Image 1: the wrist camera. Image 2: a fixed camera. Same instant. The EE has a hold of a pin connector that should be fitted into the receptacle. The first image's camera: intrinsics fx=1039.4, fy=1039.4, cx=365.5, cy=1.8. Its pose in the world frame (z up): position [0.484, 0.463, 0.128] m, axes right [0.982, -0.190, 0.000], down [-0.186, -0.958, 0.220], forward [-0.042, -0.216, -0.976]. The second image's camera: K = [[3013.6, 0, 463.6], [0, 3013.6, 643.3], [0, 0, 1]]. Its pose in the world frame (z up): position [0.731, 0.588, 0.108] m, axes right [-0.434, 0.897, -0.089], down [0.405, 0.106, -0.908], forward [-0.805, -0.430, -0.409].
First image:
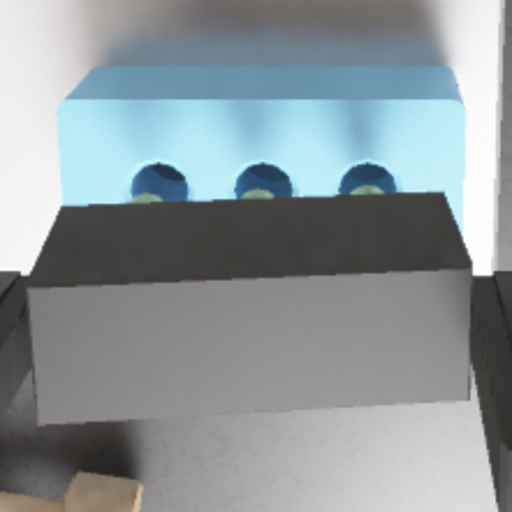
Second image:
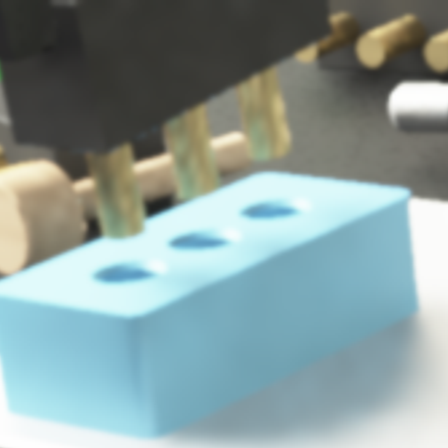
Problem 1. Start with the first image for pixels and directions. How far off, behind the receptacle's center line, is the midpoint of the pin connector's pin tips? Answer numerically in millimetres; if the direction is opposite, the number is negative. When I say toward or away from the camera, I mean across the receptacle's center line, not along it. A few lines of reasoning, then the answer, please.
The first image: leading end at (258, 209), receptacle at (263, 192)
The second image: leading end at (199, 191), receptacle at (203, 239)
Let g be the gap along the axis, d the offset away from the first image's camera, and s the offset to the right in the first image
s ≈ -0.1 mm
In the first image it looks 1.9 mm out along the axis: 0.4 g + 0.92 d = 1.9
In the second image it looks 5.1 mm out along the axis: 0.96 g + 0.23 d - 0.15 s = 5.1
Solving: g = 5.4 mm, d = -0.3 mm
So: -0.3
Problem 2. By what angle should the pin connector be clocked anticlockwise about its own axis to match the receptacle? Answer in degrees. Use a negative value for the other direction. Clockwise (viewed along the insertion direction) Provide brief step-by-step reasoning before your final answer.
Across its leading end, its midline runs from (126, 214) to (386, 204)
Matched to the receptacle, that would run from (126, 214) to (386, 204)
So it's rolled about 0°
So: 0
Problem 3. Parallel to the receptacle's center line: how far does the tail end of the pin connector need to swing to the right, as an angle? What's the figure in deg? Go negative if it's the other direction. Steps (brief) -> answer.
Leading end at (258, 209)
20 mm back along its center line: (256, 301)
If it were straight, that would be at (235, 300)
The difference has a component of 20.3 px to the right
At about 11.02 px/mm, that's 20.3 / 11.02 = 1.8 mm
Its tail end leans asin(1.8 / 20) = 5° that way, so its leading end points to the left
So: -5
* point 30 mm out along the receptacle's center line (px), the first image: (229, 330)
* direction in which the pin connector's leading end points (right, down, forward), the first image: [-0.09, -0.23, 0.97]
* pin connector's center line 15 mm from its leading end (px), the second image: (172, 57)
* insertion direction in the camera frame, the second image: [0.09, 0.91, 0.41]
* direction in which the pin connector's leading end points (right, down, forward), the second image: [0.15, 0.87, 0.47]
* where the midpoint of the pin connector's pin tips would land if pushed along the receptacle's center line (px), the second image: (206, 240)
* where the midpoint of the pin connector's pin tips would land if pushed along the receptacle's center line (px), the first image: (262, 190)
